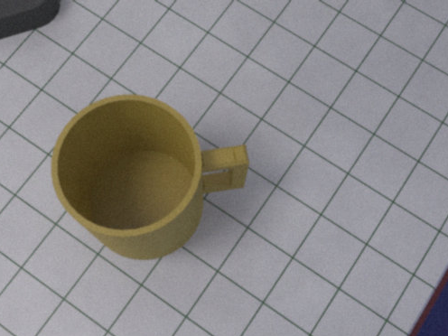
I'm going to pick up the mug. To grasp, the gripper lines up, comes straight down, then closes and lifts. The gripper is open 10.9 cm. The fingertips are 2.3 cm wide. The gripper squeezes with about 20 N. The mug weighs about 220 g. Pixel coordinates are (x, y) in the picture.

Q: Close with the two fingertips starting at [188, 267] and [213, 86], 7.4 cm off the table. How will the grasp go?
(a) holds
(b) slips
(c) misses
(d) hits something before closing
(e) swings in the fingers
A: b
